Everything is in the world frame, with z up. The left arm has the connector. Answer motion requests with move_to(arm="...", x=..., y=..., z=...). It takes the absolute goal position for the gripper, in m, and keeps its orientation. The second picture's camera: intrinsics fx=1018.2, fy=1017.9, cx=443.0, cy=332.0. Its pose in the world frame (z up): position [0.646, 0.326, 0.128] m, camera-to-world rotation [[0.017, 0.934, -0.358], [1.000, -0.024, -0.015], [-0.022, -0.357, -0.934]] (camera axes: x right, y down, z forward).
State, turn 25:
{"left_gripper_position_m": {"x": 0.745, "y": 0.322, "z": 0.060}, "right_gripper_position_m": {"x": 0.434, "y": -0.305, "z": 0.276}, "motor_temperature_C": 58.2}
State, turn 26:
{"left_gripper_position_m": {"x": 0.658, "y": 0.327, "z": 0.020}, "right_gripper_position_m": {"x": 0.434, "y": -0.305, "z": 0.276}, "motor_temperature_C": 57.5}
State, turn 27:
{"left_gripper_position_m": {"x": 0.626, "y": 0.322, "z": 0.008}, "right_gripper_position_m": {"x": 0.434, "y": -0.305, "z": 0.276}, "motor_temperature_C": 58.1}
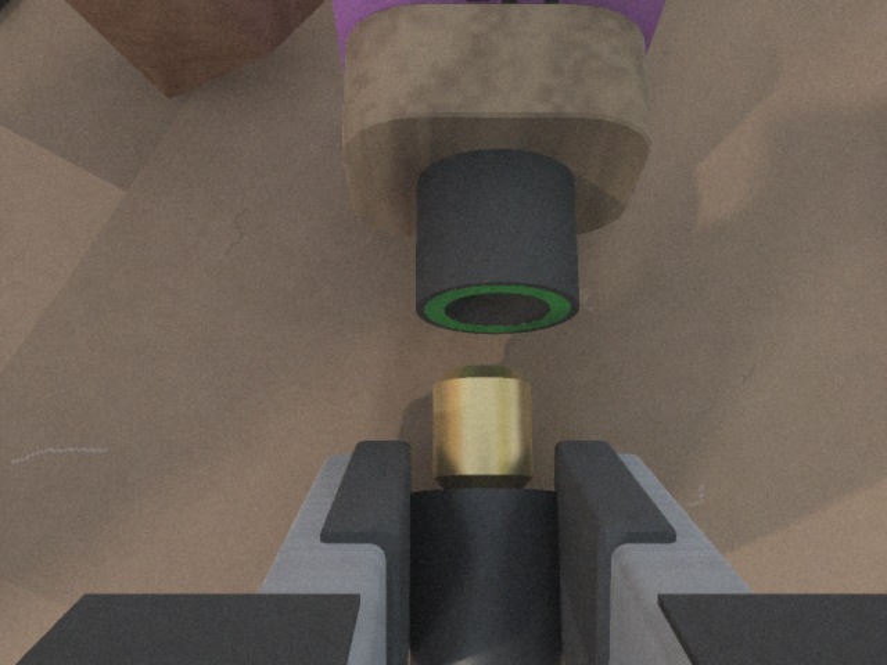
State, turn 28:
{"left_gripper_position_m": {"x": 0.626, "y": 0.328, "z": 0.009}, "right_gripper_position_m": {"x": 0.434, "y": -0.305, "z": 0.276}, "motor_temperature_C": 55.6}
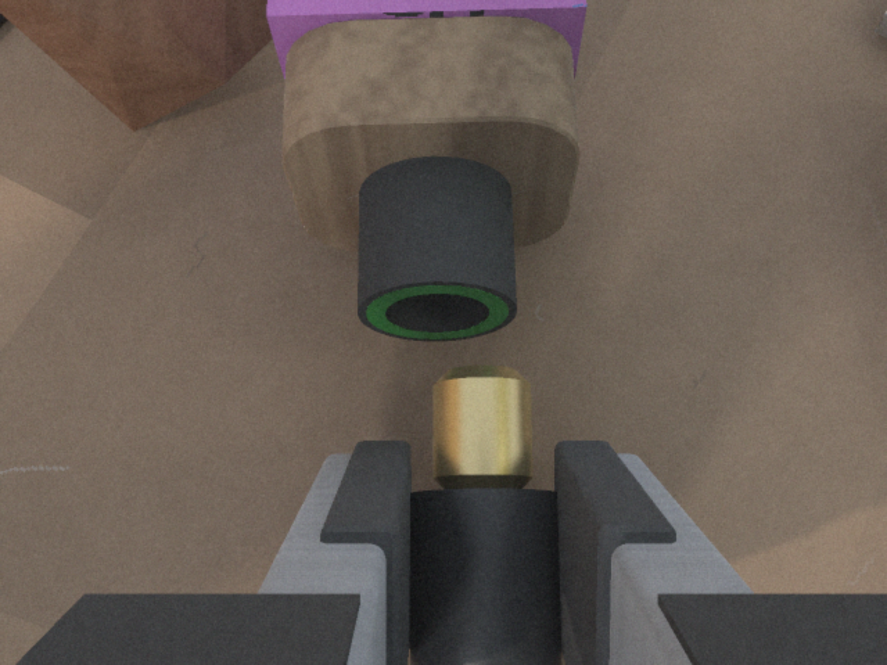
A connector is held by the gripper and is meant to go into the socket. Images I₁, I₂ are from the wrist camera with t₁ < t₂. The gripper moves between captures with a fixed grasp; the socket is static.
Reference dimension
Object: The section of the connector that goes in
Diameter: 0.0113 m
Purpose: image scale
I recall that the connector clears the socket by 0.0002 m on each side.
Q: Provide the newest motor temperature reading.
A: 55.6 C
